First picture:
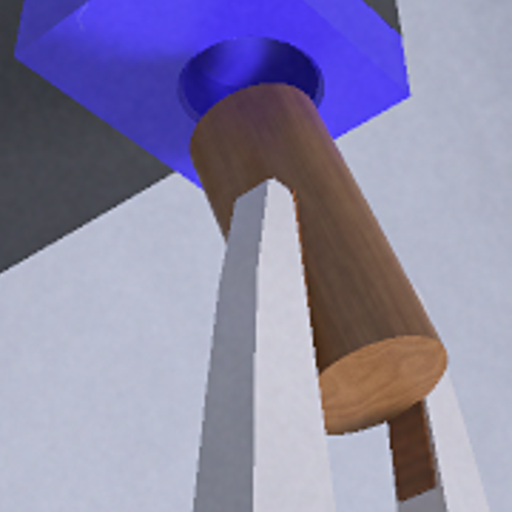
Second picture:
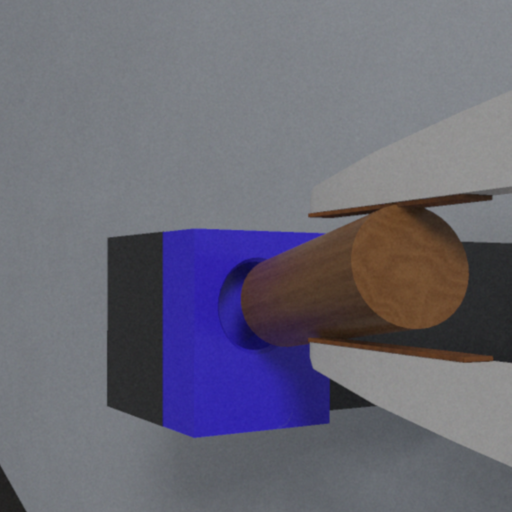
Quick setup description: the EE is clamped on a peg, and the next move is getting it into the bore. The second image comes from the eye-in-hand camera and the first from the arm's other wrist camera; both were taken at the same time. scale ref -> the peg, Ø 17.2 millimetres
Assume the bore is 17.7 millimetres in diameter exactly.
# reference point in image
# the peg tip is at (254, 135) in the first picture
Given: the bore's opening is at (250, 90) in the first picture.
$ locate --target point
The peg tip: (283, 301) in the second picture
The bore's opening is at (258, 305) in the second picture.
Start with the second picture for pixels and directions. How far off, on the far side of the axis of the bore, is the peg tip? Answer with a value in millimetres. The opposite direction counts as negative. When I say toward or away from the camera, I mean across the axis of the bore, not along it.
0.5
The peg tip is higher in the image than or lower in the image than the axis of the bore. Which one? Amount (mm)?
higher, 1.1 mm
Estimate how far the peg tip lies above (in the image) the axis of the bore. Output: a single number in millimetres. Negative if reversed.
1.1
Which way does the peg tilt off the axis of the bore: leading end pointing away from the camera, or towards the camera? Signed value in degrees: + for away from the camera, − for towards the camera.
16
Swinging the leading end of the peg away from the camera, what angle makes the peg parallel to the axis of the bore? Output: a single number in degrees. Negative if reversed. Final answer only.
-16
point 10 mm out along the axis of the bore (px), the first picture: (251, 147)
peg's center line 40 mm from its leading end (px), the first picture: (373, 387)
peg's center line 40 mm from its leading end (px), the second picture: (410, 265)
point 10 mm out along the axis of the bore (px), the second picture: (292, 307)
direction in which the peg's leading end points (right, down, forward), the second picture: [-0.14, 0.16, 0.98]
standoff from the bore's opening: 6.9 mm
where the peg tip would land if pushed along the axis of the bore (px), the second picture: (260, 300)
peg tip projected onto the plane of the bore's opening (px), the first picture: (253, 96)
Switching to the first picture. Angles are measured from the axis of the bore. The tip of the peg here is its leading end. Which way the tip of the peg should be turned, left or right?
It should be turned to the right.
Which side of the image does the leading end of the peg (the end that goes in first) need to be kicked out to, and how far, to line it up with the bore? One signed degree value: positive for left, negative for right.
-18°
